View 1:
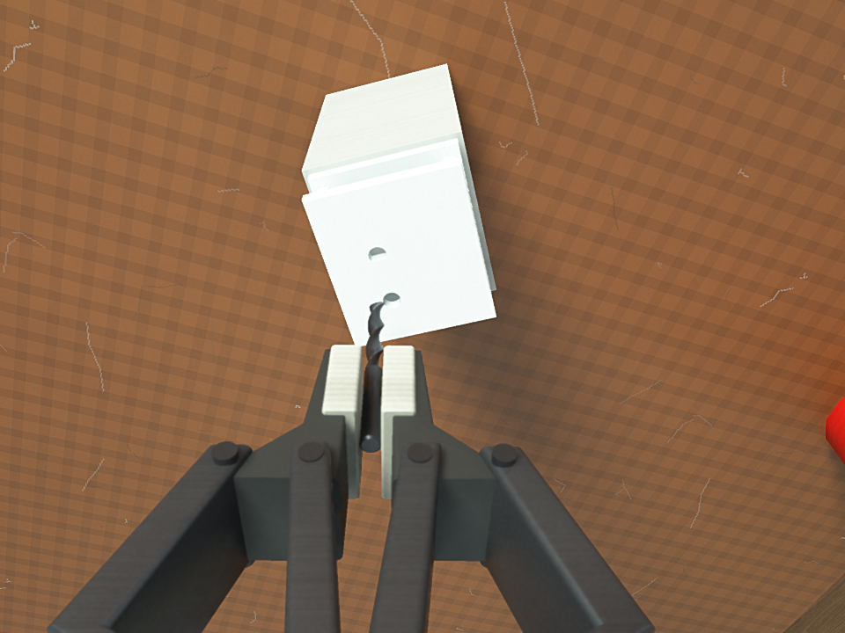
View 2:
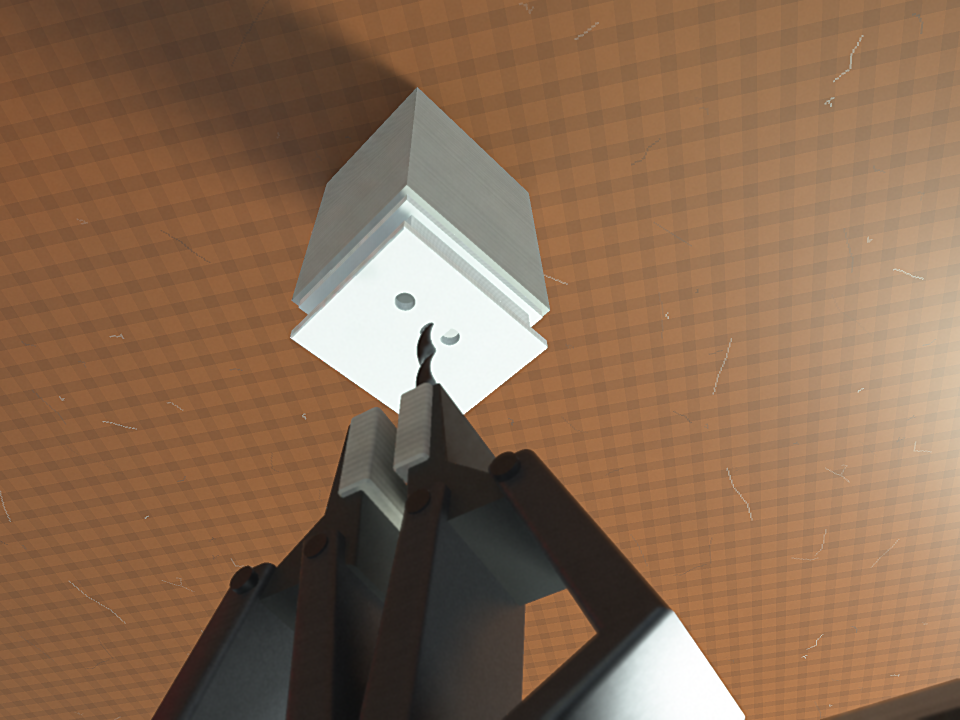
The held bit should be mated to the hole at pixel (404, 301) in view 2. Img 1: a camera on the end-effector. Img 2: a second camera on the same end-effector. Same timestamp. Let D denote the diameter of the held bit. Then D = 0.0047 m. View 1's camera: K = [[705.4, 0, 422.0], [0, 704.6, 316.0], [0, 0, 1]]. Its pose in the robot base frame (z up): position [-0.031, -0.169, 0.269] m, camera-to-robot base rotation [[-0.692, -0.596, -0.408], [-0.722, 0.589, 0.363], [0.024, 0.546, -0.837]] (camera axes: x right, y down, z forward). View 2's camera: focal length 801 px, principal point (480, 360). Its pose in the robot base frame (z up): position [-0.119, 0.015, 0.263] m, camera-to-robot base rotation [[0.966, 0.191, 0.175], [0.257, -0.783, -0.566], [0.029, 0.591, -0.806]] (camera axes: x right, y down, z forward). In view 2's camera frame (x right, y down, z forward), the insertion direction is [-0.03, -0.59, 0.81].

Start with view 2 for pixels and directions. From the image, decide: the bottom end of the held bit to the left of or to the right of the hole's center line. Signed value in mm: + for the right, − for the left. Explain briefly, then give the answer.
Leading end at (426, 328), hole at (404, 301)
Gap along the axis ≈ 9.5 mm
Pushed straight in, it lands at (427, 307)
Its miss has a component of 23.0 px to the right
Scale that way ≈ 4.06 px/mm
Offset = 23.0 / 4.06 = 5.7 mm
Final answer: 5.7
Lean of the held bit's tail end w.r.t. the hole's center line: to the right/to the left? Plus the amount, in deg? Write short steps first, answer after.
Leading end at (426, 328)
10 mm back along its center line: (426, 354)
If it were straight, that would be at (425, 353)
The difference has a component of 0.9 px to the right
At about 4.38 px/mm, that's 0.9 / 4.38 = 0.2 mm
Its tail end leans asin(0.2 / 10) = 1° that way, so its leading end points to the left
Final answer: 1° right
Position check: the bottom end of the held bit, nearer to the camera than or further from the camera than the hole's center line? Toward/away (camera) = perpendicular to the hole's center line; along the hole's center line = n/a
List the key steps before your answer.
View 2: leading end at (426, 328), hole at (404, 301)
View 1: leading end at (377, 305), hole at (391, 300)
Let g be the gap along the axis, d the offset away from view 2's camera, and s the offset to the right in view 2
s ≈ 5.7 mm
In view 2 it looks 5.9 mm out along the axis: 0.53 g + 0.85 d - 0.02 s = 5.9
In view 1 it looks 1.5 mm out along the axis: 0.53 g - 0.7 d - 0.48 s = 1.5
Solving: g = 9.5 mm, d = 1.1 mm
Final answer: further
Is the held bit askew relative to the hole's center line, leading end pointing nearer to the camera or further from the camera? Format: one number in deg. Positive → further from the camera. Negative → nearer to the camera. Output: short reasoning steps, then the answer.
Leading end at (426, 328)
10 mm back along its center line: (426, 354)
If it were straight, that would be at (425, 353)
The difference has a component of 1.5 px further from the camera
At about 3.55 px/mm, that's 1.5 / 3.55 = 0.4 mm
Its tail end leans asin(0.4 / 10) = 2° that way, so its leading end points nearer to the camera
Final answer: -2
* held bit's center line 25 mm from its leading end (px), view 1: (374, 355)
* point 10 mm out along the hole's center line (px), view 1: (391, 319)
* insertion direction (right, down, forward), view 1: [-0.02, -0.55, 0.84]
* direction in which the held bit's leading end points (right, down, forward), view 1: [-0.03, -0.51, 0.86]
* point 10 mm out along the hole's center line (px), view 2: (403, 324)
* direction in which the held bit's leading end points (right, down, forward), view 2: [-0.05, -0.63, 0.78]
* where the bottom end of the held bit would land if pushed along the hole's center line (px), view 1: (378, 287)
